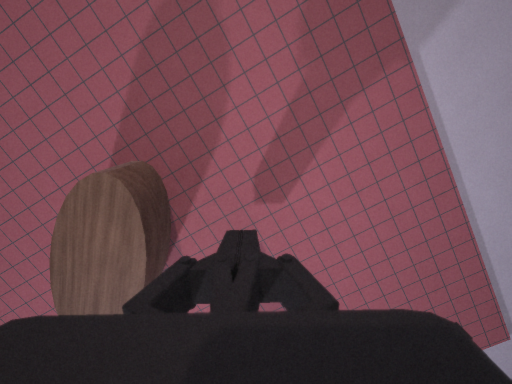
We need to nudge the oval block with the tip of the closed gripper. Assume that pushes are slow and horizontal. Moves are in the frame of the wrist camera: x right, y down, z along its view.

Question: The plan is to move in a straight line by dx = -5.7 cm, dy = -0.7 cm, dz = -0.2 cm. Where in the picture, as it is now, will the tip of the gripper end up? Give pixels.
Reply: (138, 230)

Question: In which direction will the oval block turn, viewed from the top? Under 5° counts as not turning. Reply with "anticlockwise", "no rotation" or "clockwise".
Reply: anticlockwise
